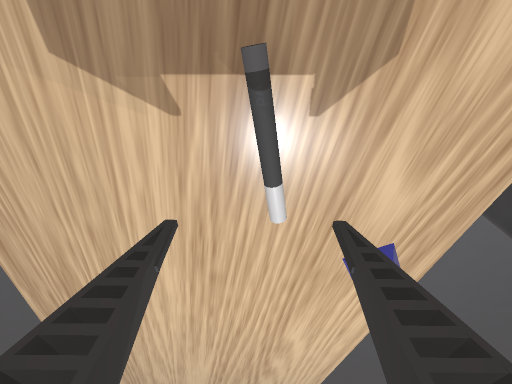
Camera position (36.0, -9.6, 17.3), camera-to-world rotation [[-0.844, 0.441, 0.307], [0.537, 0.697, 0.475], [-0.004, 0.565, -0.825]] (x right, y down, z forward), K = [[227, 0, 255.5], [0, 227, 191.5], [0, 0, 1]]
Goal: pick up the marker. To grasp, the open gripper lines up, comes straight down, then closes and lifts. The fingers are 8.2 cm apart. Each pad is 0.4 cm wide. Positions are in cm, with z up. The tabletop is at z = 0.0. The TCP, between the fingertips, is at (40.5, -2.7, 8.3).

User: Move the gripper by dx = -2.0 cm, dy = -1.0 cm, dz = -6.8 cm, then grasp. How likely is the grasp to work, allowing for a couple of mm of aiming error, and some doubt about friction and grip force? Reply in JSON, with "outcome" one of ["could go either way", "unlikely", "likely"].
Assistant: {"outcome": "unlikely"}

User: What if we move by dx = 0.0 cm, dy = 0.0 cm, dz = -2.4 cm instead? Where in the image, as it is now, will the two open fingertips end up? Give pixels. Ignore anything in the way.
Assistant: (189, 195) and (321, 196)

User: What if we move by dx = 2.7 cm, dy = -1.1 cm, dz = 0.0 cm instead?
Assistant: (127, 229) and (278, 230)

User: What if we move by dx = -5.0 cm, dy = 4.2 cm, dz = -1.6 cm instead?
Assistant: (293, 214) and (428, 215)

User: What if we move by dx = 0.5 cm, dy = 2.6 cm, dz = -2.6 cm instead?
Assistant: (209, 223) and (329, 224)

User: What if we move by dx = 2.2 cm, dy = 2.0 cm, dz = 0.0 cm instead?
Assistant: (173, 258) and (310, 258)

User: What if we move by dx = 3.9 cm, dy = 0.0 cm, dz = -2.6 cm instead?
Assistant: (146, 218) and (268, 219)

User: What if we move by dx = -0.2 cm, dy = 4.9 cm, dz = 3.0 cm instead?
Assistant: (230, 319) and (388, 320)

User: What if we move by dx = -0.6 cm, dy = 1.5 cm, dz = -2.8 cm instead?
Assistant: (212, 203) and (337, 204)
